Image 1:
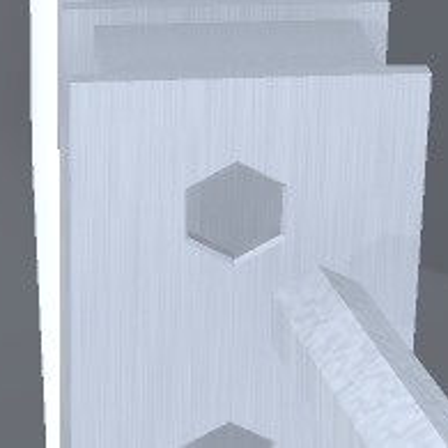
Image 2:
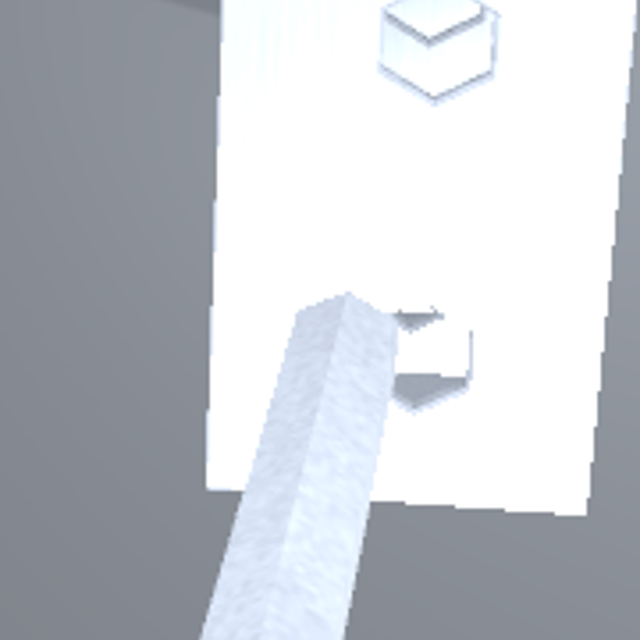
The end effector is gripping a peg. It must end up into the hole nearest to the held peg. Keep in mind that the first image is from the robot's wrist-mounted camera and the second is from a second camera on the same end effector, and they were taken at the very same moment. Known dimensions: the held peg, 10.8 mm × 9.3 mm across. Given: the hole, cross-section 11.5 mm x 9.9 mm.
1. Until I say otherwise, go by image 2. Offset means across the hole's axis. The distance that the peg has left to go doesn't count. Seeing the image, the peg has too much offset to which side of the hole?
The left

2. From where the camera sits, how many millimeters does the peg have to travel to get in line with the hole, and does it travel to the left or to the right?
6.4 mm, to the right

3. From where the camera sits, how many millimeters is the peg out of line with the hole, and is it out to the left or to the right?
6.4 mm, to the left

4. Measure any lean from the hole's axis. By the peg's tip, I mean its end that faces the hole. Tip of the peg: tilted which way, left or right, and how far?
7° to the right

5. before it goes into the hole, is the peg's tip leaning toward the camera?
yes

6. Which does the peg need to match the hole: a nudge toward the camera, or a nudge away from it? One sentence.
It needs a nudge away from the camera.

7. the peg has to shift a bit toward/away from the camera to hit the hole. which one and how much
away, 6.5 mm

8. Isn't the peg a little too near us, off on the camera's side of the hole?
Yes
